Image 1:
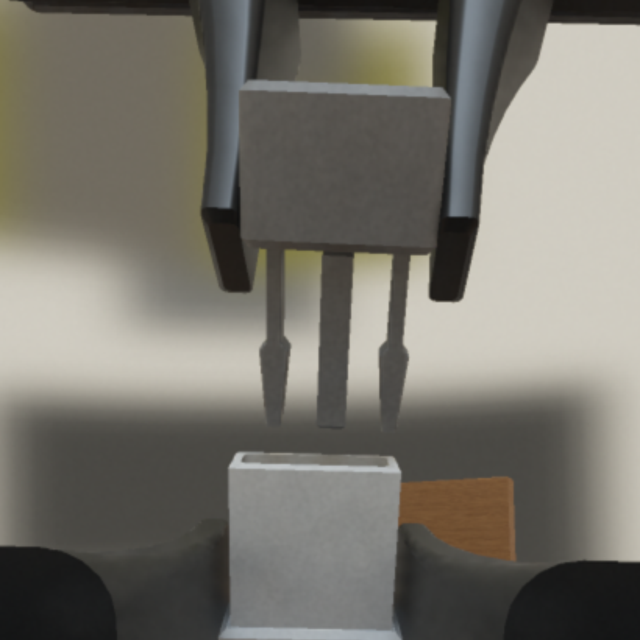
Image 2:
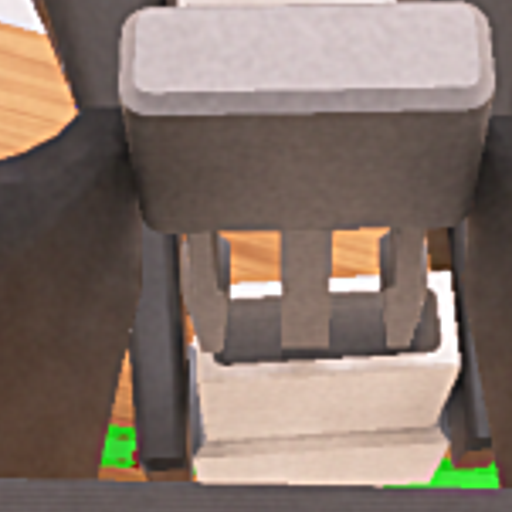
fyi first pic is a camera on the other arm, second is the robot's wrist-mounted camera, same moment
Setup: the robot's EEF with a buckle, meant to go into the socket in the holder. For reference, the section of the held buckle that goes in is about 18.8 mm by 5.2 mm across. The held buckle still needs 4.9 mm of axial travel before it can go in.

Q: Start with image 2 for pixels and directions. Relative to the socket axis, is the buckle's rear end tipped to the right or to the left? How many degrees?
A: left, 2 degrees
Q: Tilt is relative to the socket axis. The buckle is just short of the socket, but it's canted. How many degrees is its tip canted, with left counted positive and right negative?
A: -2°
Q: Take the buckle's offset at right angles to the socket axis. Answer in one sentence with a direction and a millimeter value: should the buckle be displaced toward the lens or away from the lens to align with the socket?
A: It should be displaced 1 mm away from the lens.
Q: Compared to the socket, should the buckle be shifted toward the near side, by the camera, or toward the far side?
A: Toward the far side, 1 mm.
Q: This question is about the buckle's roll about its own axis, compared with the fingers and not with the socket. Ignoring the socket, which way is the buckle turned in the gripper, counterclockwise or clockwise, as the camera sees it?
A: It's turned counterclockwise in the gripper.
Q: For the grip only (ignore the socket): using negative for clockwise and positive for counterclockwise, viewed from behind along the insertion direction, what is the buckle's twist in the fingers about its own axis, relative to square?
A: 3°
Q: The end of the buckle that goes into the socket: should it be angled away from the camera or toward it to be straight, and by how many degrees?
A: Away from the camera, 9°
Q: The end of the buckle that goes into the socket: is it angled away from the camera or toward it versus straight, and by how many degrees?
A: Toward the camera, 9°
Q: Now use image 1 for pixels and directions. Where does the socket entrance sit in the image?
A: [315, 460]
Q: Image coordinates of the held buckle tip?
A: [331, 423]
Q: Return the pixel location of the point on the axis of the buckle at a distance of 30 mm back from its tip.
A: [341, 173]
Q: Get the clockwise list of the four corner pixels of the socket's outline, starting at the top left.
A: [244, 453], [386, 457], [390, 467], [239, 463]
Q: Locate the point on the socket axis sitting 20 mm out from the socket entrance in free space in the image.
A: [319, 304]
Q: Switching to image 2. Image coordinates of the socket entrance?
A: [325, 325]
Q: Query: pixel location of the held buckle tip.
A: [304, 321]
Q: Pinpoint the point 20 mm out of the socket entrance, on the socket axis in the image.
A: [335, 249]
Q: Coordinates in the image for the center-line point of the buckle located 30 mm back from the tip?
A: [306, 123]
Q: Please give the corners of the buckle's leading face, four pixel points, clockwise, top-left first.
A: [200, 294], [405, 290], [409, 347], [200, 352]
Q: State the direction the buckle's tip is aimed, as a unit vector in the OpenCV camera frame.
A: [-0.01, 0.55, 0.84]
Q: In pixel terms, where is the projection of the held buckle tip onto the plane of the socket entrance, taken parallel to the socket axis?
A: [303, 337]
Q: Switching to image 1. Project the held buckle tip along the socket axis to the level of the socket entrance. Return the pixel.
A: [330, 459]
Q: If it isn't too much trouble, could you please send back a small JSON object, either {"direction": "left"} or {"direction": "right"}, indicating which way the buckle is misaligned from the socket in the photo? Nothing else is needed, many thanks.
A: {"direction": "right"}
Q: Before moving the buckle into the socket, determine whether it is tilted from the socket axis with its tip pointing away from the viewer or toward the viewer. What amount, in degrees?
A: away, 9 degrees
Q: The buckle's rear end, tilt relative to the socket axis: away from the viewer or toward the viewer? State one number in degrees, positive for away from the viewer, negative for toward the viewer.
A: -9
